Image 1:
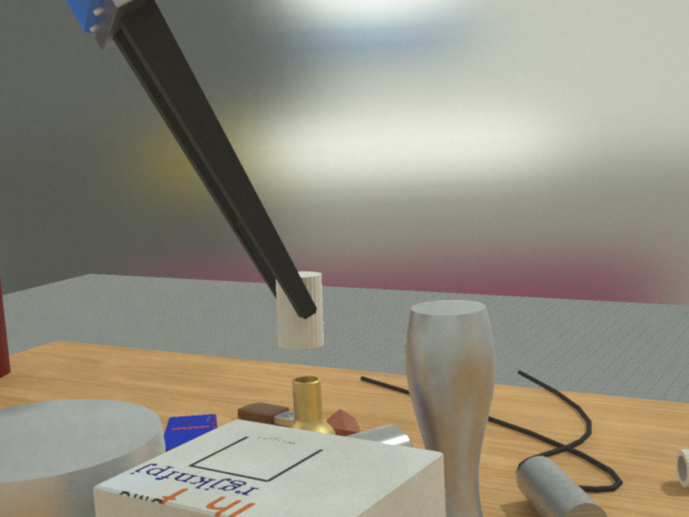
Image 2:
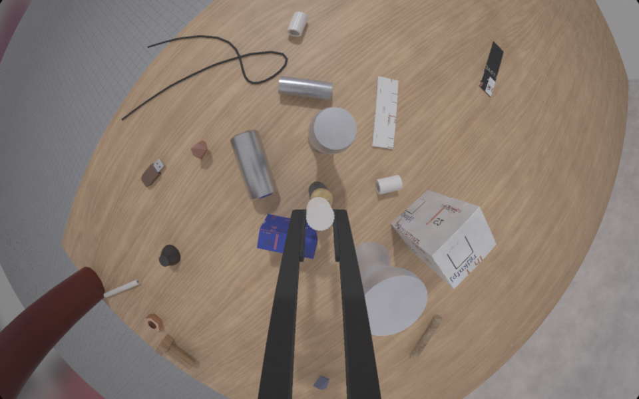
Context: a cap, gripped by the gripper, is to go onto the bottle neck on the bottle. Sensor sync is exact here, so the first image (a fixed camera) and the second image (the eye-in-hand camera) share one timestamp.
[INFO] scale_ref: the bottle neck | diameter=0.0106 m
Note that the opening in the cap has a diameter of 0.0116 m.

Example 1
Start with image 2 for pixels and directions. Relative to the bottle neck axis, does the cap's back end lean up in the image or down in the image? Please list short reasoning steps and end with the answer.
Leading end at (318, 208)
20 mm back along its center line: (319, 214)
If it were straight, that would be at (320, 215)
The difference has a component of 0.9 px up in the image
At about 1.58 px/mm, that's 0.9 / 1.58 = 0.6 mm
Its back end leans asin(0.6 / 20) = 2° that way, so its leading end points down in the image
Answer: up
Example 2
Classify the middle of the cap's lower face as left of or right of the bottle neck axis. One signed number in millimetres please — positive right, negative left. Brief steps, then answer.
Leading end at (318, 208), bottle neck at (324, 205)
Gap along the axis ≈ 11.8 mm
Pushed straight on, it lands at (317, 205)
Its miss has a component of 6.8 px left
Scale that way ≈ 1.33 px/mm
Offset = 6.8 / 1.33 = 5.1 mm
Answer: -5.1
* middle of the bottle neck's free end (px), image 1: (306, 379)
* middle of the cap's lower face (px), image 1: (301, 344)
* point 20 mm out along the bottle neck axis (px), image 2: (327, 211)
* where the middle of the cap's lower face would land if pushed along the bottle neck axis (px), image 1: (303, 375)
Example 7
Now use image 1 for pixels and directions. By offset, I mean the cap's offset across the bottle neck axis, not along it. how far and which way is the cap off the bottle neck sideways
1.2 mm left
